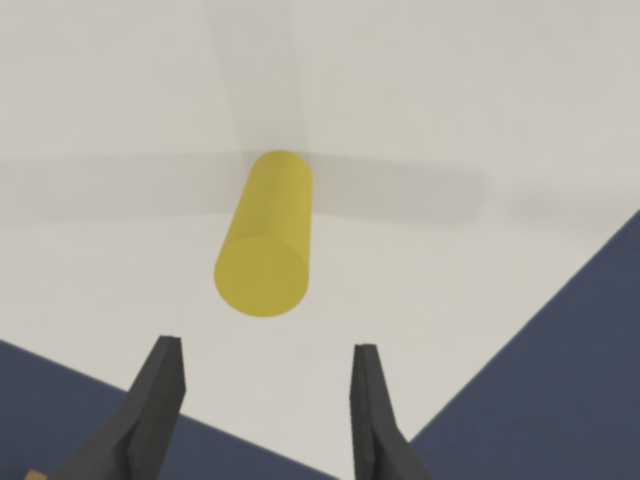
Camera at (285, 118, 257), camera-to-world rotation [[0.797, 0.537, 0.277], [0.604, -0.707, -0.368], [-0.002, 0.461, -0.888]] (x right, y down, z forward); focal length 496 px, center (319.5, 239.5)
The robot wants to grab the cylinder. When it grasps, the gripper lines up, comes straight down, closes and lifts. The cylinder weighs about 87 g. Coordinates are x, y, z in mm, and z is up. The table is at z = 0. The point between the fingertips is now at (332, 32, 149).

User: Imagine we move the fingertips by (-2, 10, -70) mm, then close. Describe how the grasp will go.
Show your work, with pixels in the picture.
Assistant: Open fingertips: (234, 226) and (352, 231)
Their height above the table: 79 mm
Way in: a finger hits the cylinder at (224, 248).
Answer: A finger hits the cylinder on the way in.

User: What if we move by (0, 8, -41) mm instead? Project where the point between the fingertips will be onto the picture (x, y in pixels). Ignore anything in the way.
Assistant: (293, 272)

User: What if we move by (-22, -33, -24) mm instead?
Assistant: (165, 347)

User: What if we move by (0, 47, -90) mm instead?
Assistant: (355, 144)

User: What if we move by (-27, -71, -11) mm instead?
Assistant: (87, 434)

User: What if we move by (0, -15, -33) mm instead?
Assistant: (252, 329)
